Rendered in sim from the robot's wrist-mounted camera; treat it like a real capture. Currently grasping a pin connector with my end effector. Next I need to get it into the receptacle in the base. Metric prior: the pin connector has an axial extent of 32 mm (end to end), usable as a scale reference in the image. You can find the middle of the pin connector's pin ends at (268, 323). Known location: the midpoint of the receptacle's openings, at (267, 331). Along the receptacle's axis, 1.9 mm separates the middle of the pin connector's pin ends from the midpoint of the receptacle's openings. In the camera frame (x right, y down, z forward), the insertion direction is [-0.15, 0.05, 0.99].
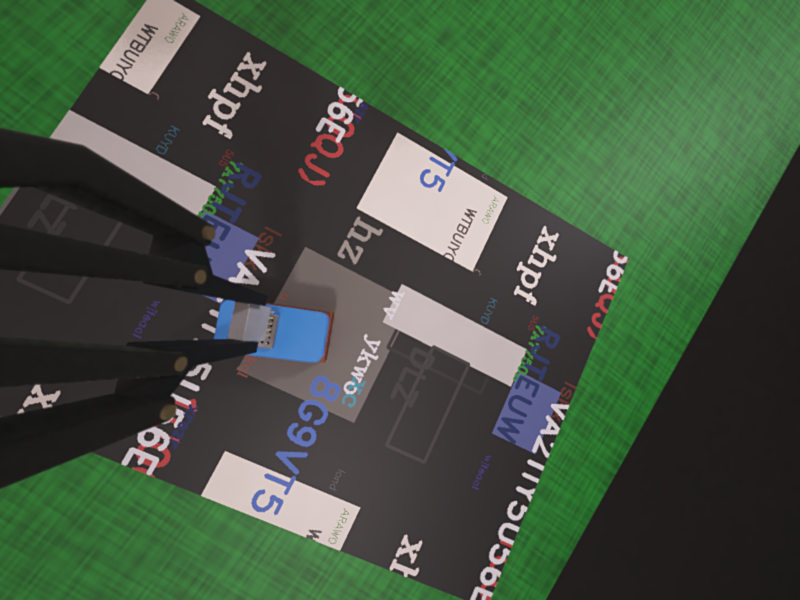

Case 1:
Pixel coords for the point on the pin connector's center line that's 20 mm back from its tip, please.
(251, 322)
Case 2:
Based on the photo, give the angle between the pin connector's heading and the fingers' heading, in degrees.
0
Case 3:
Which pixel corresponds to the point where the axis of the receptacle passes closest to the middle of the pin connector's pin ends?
(266, 331)
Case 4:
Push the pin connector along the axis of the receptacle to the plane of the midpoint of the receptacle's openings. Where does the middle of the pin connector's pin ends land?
(269, 323)
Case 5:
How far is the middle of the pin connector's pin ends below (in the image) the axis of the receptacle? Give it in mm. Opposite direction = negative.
-4.5
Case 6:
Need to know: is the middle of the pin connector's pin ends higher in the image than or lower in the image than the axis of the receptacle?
Higher
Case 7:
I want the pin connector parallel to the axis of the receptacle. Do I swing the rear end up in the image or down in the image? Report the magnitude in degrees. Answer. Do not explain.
5 degrees down
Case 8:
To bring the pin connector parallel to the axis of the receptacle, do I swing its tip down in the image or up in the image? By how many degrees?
5 degrees up
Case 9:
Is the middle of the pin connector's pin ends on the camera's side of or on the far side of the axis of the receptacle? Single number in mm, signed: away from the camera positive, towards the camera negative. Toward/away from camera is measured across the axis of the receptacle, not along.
-1.7
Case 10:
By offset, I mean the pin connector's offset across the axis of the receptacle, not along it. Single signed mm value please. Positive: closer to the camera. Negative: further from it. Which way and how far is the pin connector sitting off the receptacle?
1.7
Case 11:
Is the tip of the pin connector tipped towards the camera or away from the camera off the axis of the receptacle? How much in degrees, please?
8 degrees towards
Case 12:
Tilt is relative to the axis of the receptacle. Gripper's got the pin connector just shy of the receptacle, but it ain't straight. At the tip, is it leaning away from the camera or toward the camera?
Toward
